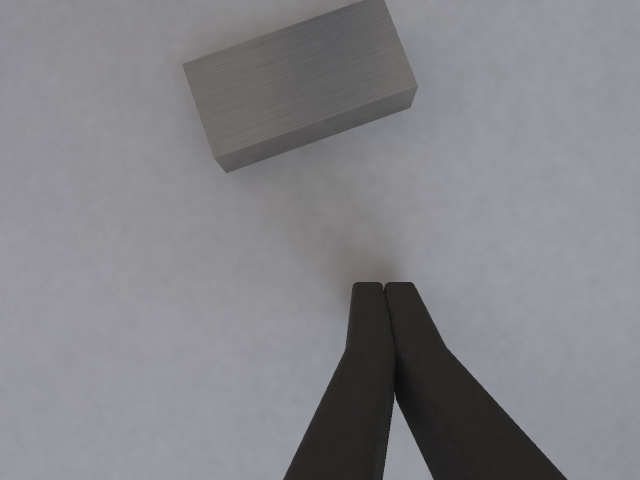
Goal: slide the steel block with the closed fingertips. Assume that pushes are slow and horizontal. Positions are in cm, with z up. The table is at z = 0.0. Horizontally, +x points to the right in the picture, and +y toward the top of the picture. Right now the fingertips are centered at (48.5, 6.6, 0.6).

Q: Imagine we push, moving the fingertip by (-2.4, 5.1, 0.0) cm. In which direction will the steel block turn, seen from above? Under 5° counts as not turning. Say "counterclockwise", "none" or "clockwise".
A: clockwise

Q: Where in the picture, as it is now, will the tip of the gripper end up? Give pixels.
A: (279, 88)

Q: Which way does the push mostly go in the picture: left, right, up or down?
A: up

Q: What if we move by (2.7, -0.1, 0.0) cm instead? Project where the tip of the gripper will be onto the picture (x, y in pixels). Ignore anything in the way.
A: (505, 311)

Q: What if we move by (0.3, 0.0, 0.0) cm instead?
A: (396, 307)

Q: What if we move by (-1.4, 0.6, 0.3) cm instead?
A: (321, 279)

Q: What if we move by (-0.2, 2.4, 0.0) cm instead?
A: (375, 203)
